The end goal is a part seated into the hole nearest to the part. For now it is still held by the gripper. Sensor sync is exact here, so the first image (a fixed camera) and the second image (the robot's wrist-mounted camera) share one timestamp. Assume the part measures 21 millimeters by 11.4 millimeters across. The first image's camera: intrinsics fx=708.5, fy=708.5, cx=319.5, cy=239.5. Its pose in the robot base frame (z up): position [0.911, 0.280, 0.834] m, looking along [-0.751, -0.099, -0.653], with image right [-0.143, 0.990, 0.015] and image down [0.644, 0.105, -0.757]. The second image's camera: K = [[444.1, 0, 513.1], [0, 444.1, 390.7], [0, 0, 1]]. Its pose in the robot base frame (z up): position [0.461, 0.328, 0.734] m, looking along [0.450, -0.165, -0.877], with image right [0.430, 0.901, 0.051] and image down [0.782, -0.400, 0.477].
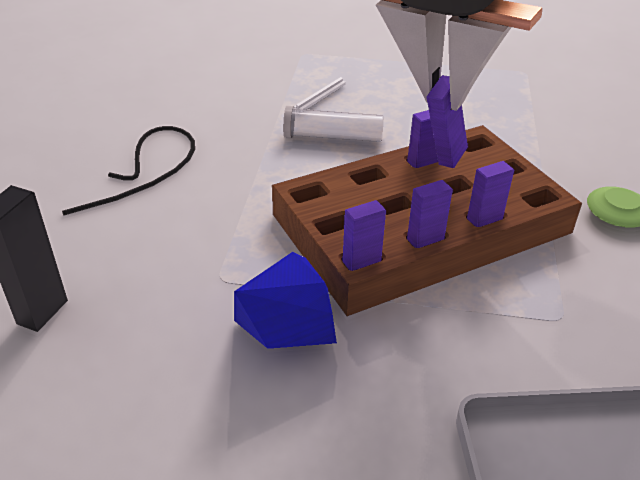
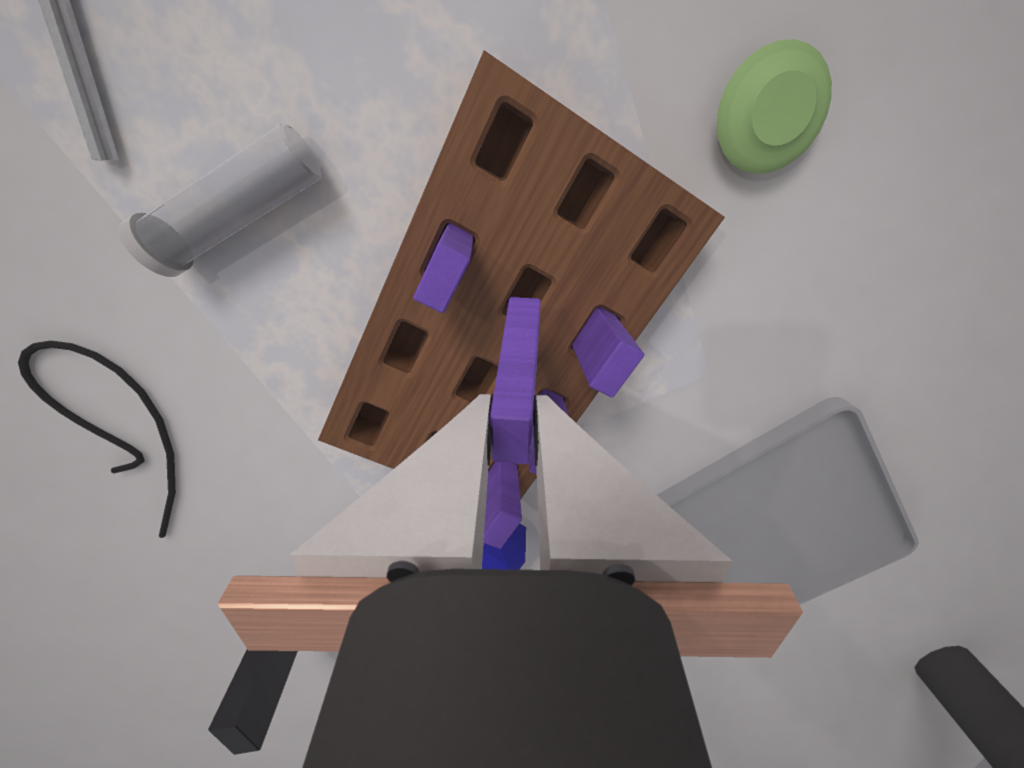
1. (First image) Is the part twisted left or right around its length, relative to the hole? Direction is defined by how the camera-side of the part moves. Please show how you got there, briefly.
Across its tip, its midline runs from (446, 154) to (460, 157)
Matched to the hole, that would run from (448, 152) to (457, 160)
So it's rolled about 29° right
=> Right
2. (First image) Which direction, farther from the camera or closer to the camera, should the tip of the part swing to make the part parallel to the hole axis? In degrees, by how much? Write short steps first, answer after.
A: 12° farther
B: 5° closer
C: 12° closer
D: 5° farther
If it were straight, the part would be seen about 57° from end-on
It's seen about 45° from end-on
Its rear end leans 57 - 45 = 12° closer to the camera, so its tip points farther from the camera
=> C
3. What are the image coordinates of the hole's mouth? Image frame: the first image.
(453, 185)
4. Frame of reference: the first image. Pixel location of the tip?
(453, 156)
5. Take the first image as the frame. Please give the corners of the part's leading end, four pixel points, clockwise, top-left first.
(453, 144), (466, 147), (453, 168), (439, 164)
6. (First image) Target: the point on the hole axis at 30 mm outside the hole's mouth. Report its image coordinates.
(459, 147)
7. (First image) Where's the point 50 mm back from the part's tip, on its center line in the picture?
(443, 97)
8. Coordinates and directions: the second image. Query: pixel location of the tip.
(524, 320)
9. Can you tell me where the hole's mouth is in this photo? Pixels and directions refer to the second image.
(526, 298)
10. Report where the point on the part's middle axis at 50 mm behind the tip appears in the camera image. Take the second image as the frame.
(513, 421)
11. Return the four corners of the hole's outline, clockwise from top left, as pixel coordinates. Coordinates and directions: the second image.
(526, 266), (554, 281), (526, 327), (500, 314)
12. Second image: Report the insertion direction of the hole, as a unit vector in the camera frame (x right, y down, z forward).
[-0.05, -0.48, 0.88]
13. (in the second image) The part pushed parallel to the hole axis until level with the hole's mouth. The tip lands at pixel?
(520, 302)
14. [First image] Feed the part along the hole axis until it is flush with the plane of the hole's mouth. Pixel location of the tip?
(448, 185)
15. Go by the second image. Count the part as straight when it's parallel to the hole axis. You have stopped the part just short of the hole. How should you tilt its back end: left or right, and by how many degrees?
Right, 11°
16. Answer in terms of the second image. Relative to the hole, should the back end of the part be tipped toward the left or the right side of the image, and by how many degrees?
Toward the right side, 11 degrees
